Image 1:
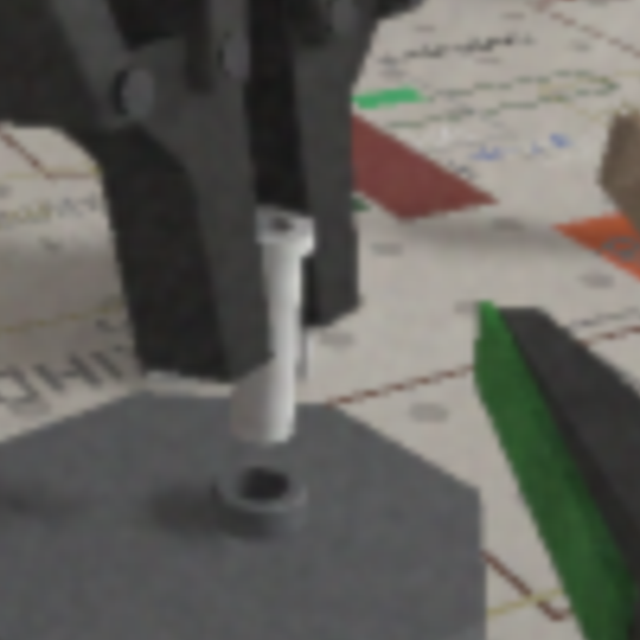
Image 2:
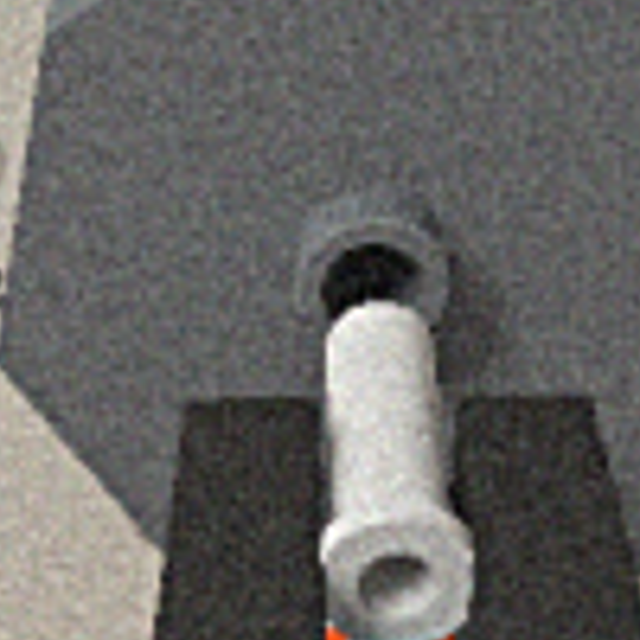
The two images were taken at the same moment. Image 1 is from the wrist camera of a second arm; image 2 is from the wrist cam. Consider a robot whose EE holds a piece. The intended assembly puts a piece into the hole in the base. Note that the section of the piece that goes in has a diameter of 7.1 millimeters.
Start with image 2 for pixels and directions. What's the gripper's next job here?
It's lined up and straight, so guide it straight in.
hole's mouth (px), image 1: (259, 484)
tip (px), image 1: (261, 428)
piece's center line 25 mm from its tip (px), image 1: (270, 229)
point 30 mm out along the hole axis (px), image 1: (269, 252)
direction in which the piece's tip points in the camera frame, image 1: [-0.02, 0.90, 0.44]
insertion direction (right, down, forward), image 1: [-0.02, 0.89, 0.45]
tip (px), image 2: (379, 349)
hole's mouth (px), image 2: (373, 289)
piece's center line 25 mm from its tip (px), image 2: (396, 581)
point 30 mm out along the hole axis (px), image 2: (395, 552)
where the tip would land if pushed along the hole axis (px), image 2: (374, 289)
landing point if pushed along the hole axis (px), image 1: (258, 484)
